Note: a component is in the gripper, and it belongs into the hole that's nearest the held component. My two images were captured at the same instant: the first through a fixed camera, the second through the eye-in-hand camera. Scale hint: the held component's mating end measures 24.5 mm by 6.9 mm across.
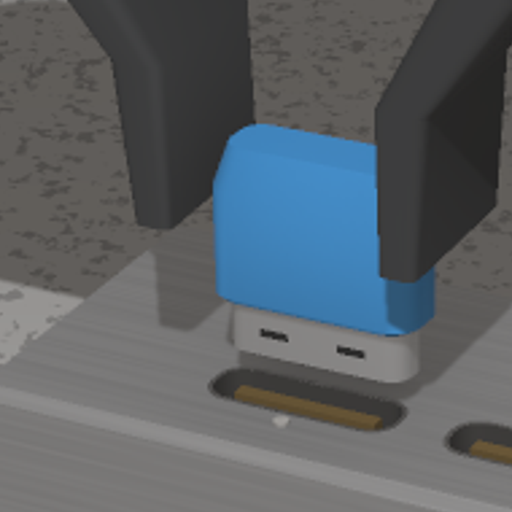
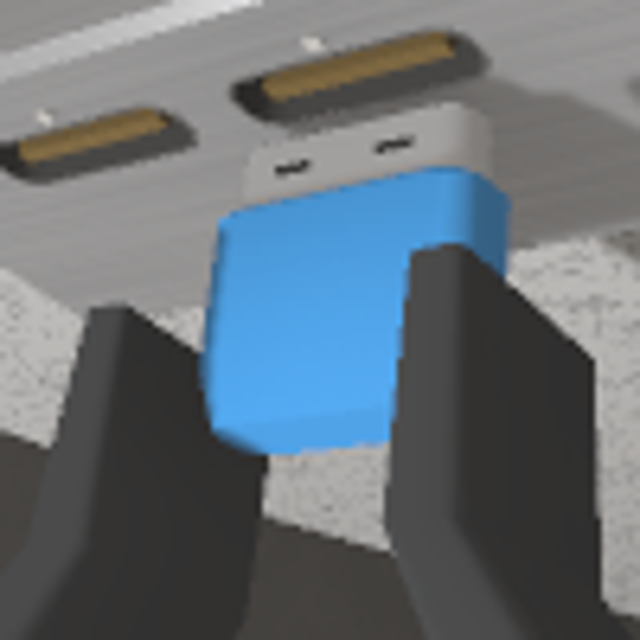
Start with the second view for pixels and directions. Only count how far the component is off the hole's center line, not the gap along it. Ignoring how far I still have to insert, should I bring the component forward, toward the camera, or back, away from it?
I should bring it forward.
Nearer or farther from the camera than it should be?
farther
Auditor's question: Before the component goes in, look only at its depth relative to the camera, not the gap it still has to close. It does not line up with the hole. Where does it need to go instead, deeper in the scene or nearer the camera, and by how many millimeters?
Nearer the camera, 4 mm
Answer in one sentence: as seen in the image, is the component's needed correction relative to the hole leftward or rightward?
Its needed correction is leftward.
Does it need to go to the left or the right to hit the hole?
left
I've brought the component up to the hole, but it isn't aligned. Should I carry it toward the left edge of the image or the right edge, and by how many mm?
The left edge, 2 mm
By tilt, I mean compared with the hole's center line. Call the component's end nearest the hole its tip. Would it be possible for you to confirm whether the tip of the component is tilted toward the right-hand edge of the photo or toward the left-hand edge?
It is tilted toward the left-hand edge.
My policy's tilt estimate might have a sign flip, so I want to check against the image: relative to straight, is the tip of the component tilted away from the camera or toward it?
The tip is tilted toward the camera.
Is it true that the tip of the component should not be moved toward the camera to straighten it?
Yes
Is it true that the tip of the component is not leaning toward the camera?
No
